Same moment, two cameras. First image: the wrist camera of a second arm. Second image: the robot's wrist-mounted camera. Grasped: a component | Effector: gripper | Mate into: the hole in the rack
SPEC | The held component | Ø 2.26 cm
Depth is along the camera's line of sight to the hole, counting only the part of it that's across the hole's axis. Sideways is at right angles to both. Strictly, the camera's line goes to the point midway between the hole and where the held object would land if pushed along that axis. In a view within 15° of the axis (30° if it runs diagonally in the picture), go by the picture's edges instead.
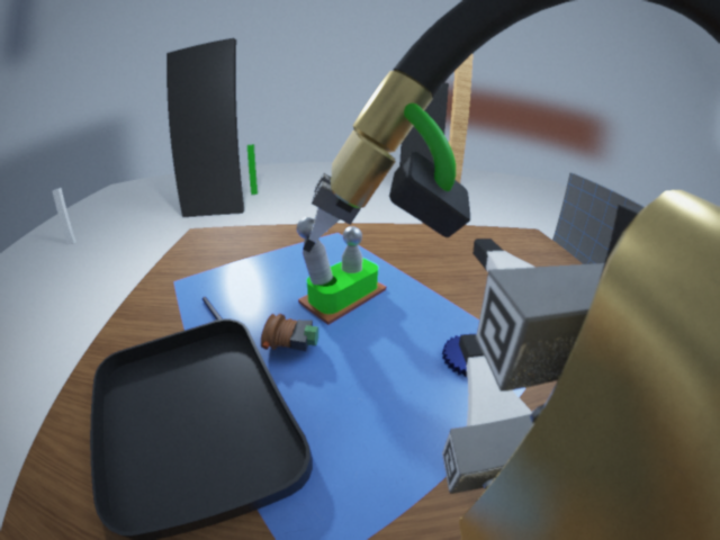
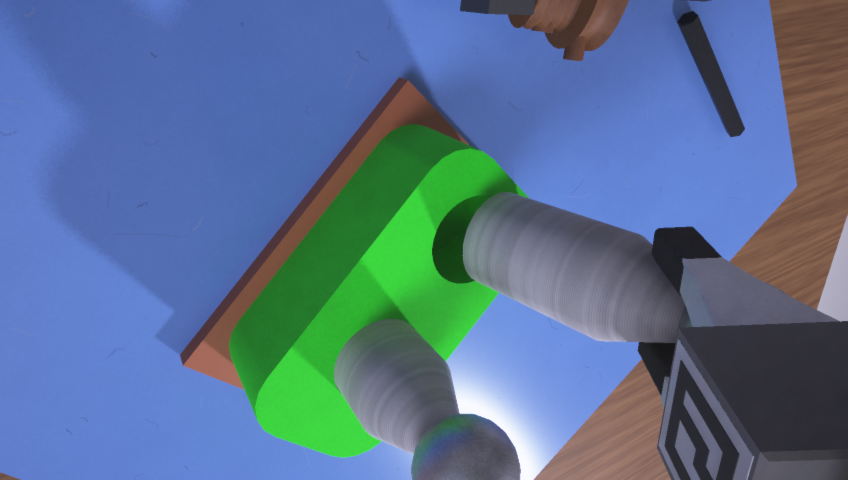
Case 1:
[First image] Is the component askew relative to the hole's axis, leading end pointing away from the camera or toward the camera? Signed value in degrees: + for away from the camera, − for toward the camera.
0

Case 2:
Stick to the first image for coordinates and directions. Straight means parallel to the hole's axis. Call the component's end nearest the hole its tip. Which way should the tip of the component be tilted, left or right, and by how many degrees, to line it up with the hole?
Left, 12 degrees

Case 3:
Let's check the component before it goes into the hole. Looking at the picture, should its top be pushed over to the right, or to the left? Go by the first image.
Right

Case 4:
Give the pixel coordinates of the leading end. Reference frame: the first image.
[321, 278]

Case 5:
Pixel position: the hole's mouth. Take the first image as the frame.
[326, 280]

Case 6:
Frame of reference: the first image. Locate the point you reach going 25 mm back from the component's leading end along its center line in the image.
[315, 257]

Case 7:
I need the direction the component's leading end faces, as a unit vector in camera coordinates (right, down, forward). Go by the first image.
[0.17, 0.83, 0.53]

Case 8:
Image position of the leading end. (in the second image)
[494, 237]

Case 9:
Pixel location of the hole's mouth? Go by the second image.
[473, 240]

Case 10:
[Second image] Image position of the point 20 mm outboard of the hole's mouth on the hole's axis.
[526, 276]

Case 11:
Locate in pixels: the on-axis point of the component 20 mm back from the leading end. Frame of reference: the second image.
[564, 265]

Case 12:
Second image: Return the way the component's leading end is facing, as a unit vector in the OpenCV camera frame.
[-0.67, -0.30, 0.68]

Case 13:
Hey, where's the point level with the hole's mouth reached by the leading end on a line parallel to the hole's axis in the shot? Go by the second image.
[488, 233]

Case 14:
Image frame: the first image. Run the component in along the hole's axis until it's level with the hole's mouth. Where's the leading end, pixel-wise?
[321, 280]
